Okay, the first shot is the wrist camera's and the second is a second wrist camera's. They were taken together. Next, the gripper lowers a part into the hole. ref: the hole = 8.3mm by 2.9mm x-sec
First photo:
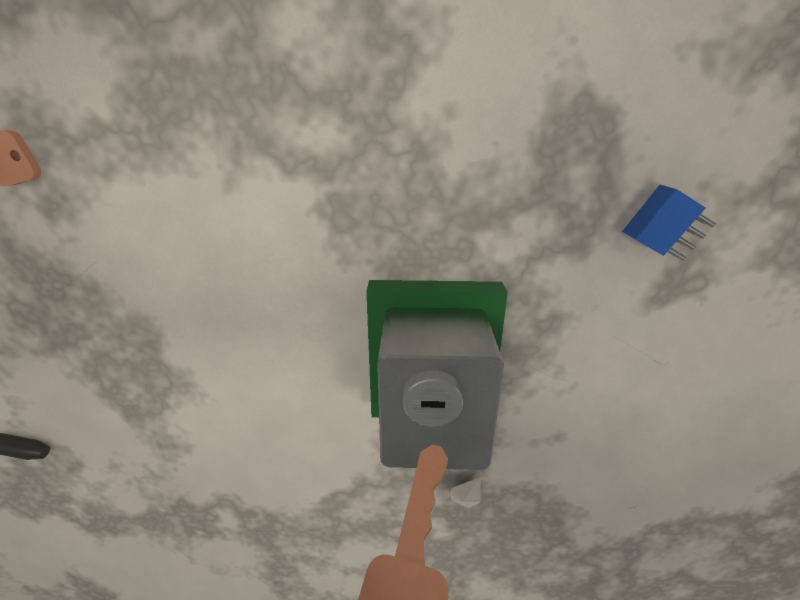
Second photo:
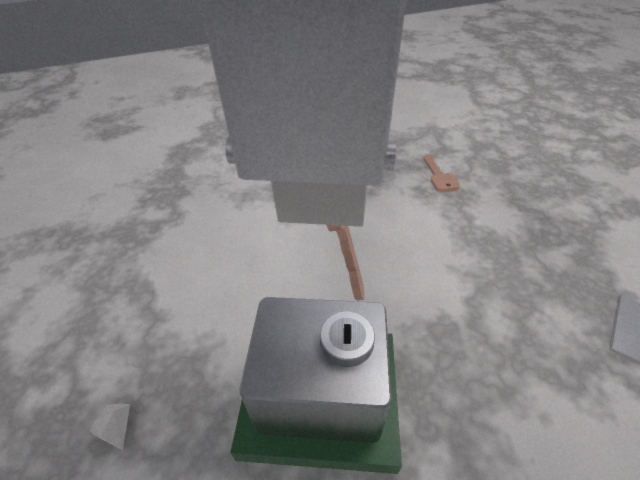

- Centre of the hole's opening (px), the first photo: [433, 404]
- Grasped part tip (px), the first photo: [436, 447]
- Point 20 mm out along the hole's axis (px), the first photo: [435, 449]
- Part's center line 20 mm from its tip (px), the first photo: [420, 520]
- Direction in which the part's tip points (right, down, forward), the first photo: [0.26, -0.63, 0.73]
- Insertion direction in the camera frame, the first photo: [0.04, -0.43, 0.90]
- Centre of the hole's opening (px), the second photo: [347, 333]
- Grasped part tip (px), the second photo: [360, 297]
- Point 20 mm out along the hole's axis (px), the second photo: [349, 302]
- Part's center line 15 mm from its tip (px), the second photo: [350, 260]
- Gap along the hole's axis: 22.8 mm
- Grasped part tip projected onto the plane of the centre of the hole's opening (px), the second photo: [357, 334]
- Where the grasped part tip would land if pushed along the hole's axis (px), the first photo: [433, 395]
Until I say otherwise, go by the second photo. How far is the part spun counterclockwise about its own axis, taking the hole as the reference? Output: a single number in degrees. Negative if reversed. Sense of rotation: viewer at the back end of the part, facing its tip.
-1
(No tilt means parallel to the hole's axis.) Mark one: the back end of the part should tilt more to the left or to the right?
right
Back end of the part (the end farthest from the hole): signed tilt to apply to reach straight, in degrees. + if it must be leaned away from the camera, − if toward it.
-13°
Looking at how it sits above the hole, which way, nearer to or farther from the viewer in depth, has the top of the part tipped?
Away from the viewer
